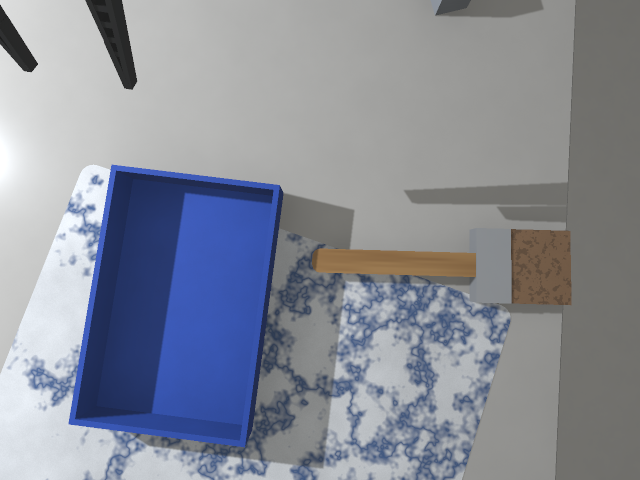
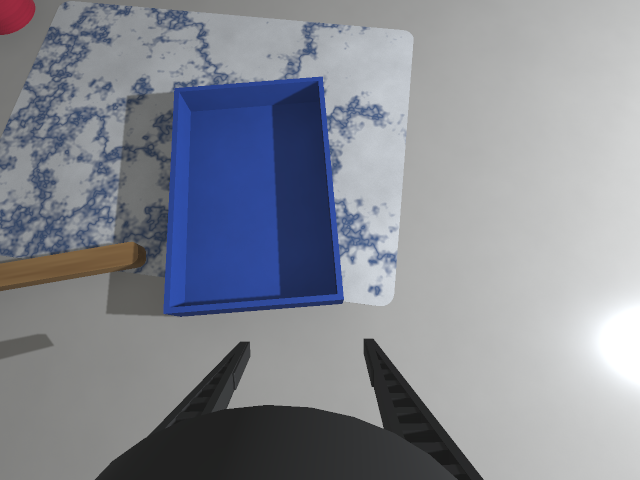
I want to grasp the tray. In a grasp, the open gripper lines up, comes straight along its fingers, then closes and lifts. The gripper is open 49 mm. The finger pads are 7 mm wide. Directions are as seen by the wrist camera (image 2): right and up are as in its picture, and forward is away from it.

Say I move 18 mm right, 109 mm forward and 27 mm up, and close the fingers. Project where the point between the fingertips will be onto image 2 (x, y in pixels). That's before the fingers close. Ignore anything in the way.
[336, 266]

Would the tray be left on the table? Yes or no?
No

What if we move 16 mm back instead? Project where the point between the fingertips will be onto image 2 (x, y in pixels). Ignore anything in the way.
[305, 359]

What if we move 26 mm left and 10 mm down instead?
[246, 370]
